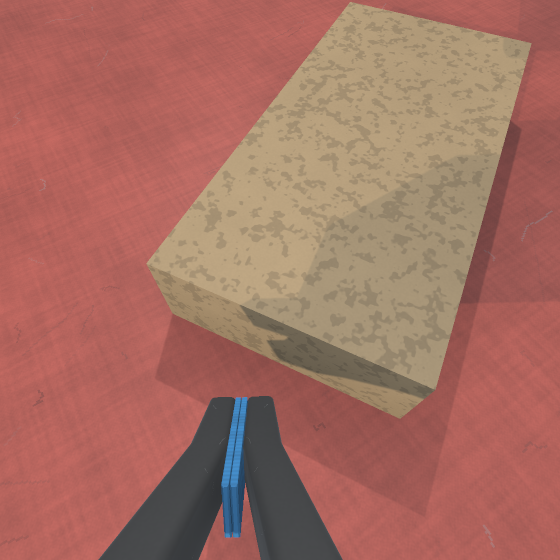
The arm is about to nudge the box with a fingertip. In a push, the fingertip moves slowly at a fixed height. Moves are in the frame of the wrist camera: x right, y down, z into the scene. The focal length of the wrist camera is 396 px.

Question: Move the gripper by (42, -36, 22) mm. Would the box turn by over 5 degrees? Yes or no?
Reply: Yes

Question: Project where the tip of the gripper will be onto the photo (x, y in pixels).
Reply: (373, 288)
